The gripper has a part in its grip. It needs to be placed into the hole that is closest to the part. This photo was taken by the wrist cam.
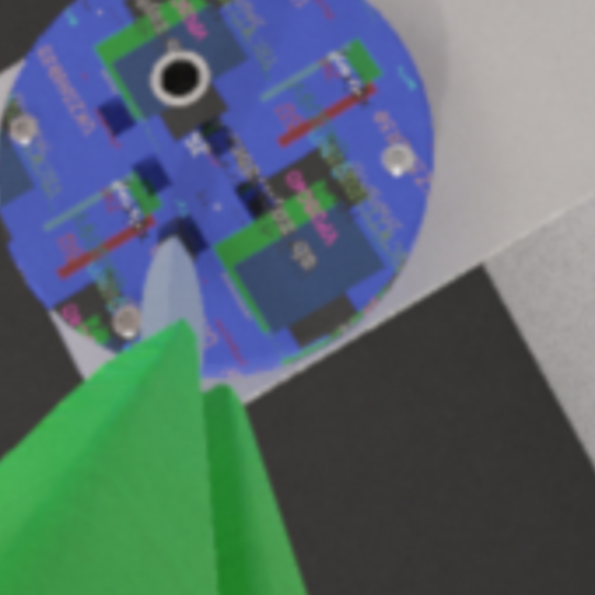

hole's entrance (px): x=188, y=237
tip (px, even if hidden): x=178, y=235
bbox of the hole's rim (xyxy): [166, 213, 210, 261]
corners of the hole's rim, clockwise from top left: x=166, y=227, x=190, y=213, x=210, y=247, x=185, y=261
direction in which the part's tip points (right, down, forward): [0.01, -0.27, 0.96]
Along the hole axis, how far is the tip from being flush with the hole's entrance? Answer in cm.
Unclear from this far: roughly 0 to 2 cm. A closer look would help.
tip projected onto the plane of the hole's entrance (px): x=180, y=237
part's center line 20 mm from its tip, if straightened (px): x=160, y=211
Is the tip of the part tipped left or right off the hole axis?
left
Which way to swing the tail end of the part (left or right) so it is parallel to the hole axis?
left
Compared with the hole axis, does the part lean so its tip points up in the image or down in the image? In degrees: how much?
32° up
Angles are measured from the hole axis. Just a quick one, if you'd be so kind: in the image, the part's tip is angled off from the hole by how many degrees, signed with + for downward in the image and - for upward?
-32°
